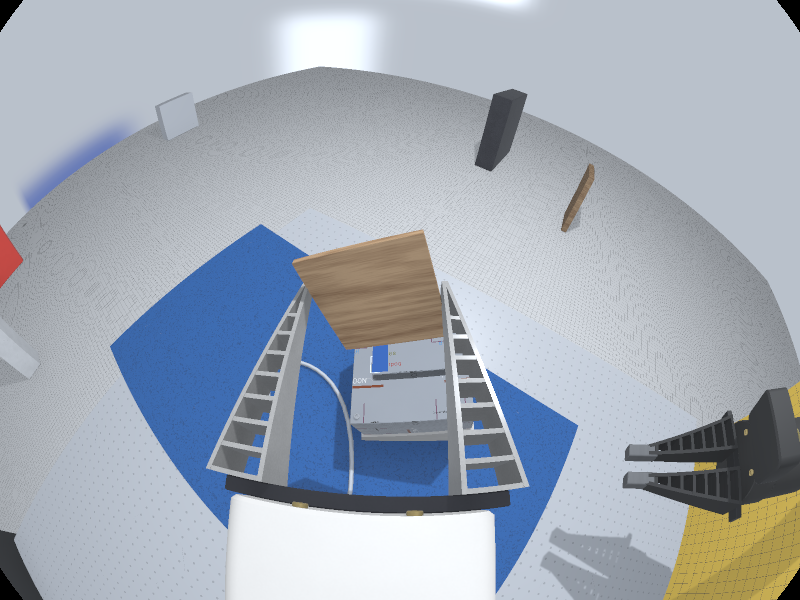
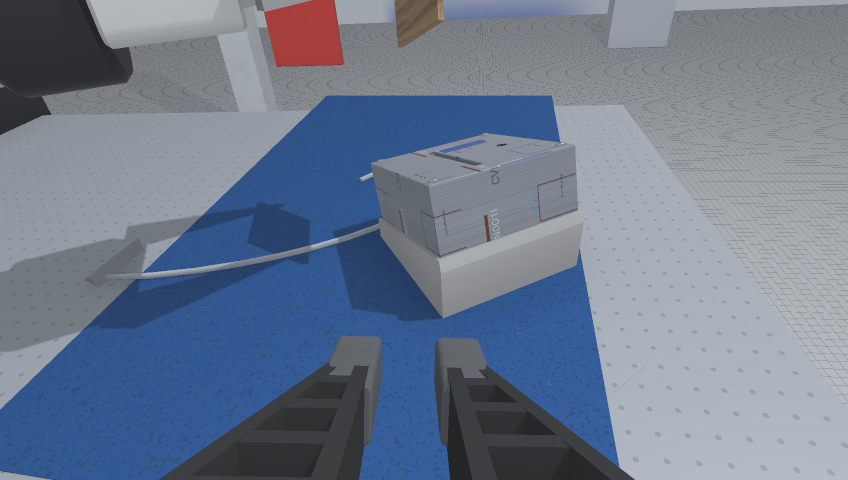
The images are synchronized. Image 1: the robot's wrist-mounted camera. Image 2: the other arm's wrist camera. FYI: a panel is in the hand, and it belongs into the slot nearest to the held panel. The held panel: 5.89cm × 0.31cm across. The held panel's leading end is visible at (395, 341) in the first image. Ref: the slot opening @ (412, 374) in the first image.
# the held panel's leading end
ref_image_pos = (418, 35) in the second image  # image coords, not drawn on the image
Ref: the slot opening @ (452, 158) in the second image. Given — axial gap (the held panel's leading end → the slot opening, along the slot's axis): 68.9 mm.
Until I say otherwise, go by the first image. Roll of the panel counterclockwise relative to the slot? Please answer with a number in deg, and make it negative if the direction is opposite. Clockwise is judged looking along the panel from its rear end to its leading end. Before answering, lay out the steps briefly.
Across its leading end, its midline runs from (346, 347) to (449, 333)
Matched to the slot, that would run from (346, 348) to (449, 332)
So it's rolled about 1° clockwise
=> -1
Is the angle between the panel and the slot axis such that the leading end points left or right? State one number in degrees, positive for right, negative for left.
4
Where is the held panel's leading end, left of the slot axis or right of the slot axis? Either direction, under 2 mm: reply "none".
Left
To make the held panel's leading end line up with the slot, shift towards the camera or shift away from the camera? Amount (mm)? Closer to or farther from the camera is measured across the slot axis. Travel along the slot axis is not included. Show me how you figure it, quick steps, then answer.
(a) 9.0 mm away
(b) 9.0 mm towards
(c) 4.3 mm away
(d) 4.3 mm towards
The first image: leading end at (395, 341), slot at (412, 374)
The second image: leading end at (418, 35), slot at (452, 158)
Let g be the gap along the axis, d the offset away from the first image's camera, and s the offset to the right in the first image
s ≈ -3.1 mm
In the first image it looks 20.0 mm out along the axis: 0.41 g + 0.91 d + 0.02 s = 20.0
In the second image it looks 66.7 mm out along the axis: 0.98 g + 0.14 d - 0.15 s = 66.7
Solving: g = 68.9 mm, d = -9.0 mm
=> a
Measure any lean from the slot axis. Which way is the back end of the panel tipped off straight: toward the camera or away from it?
The back end is tipped away from the camera.
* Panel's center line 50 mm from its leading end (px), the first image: (364, 271)
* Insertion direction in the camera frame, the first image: [0.16, 0.60, 0.78]
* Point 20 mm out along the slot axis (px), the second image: (448, 124)
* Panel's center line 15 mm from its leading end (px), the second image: (416, 5)
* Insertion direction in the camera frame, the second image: [0.17, 0.92, 0.36]
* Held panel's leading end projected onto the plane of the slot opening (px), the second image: (438, 161)
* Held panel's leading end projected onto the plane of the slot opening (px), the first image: (411, 386)
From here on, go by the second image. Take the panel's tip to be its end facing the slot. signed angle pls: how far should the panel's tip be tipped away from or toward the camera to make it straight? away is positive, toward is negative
+10°
